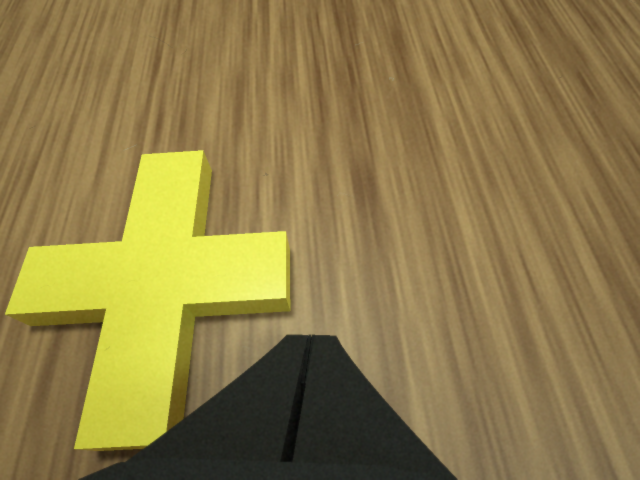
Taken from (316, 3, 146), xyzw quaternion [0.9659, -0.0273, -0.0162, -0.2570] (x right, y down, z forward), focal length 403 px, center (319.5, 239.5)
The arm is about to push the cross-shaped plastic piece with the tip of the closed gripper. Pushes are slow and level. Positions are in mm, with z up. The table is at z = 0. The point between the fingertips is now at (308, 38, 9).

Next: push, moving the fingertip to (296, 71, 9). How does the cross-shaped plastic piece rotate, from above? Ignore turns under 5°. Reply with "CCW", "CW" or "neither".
CCW
